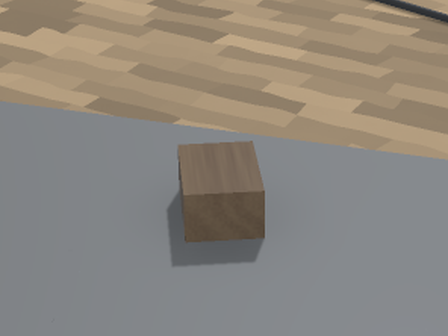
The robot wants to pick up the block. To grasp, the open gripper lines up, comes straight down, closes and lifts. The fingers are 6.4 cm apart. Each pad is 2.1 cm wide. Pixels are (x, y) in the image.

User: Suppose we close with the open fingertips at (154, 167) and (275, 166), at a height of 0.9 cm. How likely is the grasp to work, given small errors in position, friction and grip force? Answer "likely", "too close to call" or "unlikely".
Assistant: too close to call
